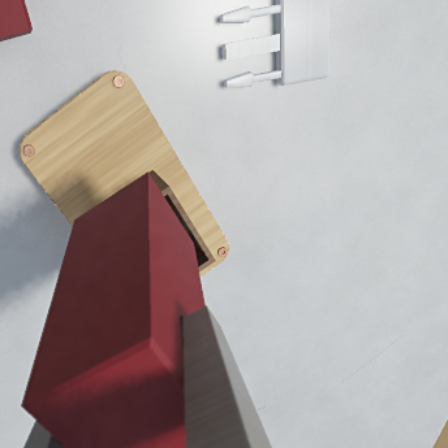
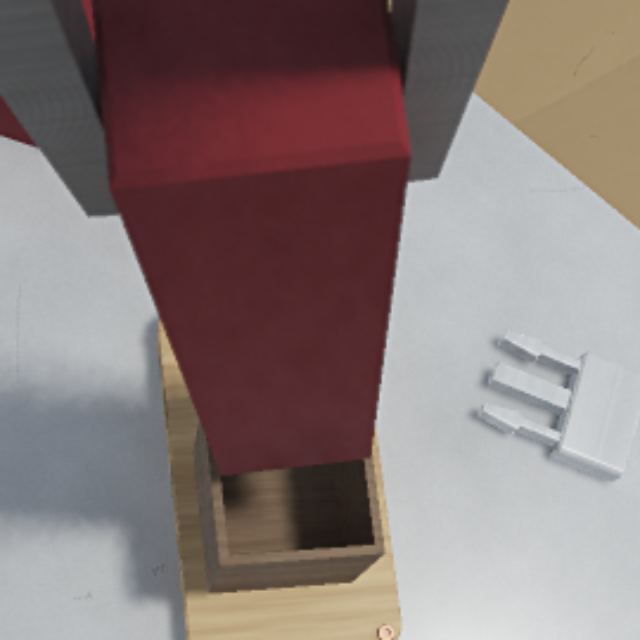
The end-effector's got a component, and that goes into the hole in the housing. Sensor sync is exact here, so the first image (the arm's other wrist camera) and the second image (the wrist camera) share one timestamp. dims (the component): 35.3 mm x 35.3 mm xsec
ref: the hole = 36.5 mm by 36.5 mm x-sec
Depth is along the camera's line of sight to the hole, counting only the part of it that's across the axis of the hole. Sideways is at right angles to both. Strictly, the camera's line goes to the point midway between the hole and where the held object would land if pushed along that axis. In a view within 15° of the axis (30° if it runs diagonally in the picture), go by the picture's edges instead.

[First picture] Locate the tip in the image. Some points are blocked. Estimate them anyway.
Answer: (135, 230)
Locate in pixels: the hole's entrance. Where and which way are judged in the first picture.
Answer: (154, 252)
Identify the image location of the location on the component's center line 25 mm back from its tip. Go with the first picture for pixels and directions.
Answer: (134, 256)
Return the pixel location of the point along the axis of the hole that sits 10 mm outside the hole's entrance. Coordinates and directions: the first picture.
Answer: (159, 259)
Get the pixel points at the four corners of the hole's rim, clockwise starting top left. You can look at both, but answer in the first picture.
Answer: (97, 244), (167, 193), (209, 259), (143, 304)
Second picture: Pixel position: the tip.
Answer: (287, 397)
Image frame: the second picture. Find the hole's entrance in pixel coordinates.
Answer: (294, 478)
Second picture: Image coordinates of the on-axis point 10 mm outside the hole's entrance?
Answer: (301, 465)
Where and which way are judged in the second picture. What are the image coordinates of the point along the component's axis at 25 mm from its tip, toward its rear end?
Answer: (282, 353)
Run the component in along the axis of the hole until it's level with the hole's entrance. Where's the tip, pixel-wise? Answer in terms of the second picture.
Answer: (281, 413)
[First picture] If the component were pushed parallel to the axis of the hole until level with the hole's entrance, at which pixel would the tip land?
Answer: (131, 223)
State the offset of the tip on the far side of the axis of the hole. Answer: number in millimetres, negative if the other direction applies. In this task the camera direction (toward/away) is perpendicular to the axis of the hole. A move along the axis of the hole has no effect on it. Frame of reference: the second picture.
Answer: 13.8
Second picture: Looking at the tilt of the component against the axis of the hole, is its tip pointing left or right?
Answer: right
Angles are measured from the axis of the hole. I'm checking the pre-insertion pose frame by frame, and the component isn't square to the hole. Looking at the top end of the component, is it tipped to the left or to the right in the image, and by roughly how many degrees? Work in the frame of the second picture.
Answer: To the left, about 10°
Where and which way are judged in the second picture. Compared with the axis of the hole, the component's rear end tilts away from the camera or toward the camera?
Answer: toward
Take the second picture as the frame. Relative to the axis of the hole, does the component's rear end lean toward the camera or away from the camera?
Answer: toward
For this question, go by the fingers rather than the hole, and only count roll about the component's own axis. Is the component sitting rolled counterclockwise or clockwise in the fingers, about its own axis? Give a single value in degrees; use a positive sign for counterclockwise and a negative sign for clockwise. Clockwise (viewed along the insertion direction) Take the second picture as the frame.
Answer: 0
